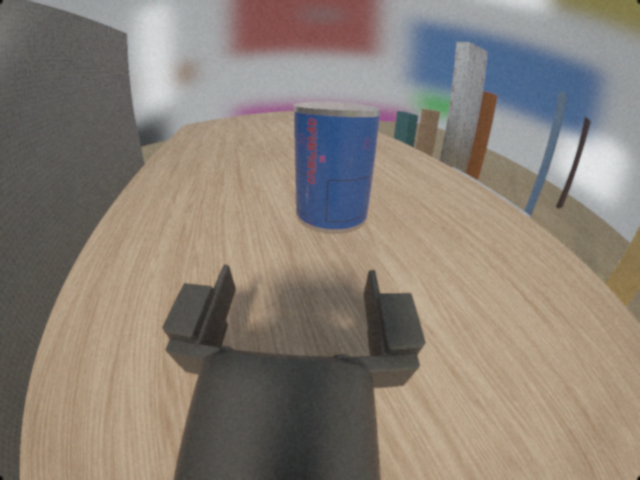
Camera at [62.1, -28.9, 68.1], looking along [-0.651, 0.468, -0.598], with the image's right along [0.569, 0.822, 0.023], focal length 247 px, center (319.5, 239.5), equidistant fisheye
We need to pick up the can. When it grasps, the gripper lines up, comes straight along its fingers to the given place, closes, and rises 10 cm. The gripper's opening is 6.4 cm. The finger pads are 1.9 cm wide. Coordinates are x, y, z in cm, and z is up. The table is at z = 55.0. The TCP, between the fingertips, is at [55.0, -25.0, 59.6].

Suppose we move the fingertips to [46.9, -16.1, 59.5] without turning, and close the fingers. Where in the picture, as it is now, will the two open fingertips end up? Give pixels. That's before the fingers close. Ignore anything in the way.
[301, 182] and [374, 185]

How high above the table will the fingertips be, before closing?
4.5 cm

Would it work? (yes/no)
no

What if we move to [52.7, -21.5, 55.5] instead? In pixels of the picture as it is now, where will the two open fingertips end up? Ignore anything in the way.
[280, 280] and [370, 282]

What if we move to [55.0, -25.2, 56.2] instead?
[242, 320] and [353, 325]

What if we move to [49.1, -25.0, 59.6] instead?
[206, 223] and [300, 224]

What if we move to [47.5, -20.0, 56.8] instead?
[266, 224] and [342, 226]
